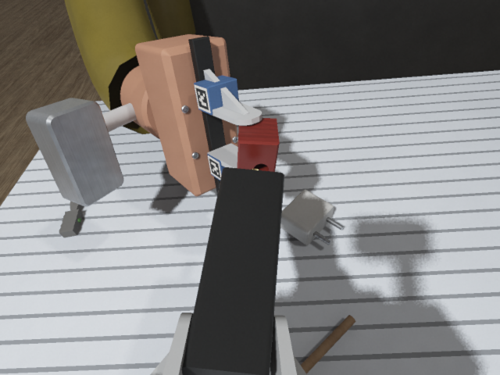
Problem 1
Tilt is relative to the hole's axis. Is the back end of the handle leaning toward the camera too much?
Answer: Yes
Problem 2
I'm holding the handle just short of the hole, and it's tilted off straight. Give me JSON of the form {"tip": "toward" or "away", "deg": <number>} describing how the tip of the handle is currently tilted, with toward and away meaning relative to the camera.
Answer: {"tip": "away", "deg": 12.7}
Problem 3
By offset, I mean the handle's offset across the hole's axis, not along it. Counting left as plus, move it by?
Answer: -3.7 mm
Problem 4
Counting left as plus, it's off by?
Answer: 3.7 mm
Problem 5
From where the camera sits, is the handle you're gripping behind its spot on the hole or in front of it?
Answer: In front
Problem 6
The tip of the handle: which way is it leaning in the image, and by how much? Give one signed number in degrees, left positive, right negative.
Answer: -4.2°
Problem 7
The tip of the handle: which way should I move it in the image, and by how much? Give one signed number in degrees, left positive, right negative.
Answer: 4.2°
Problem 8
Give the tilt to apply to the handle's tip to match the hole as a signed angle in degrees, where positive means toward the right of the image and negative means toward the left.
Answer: -4.2°
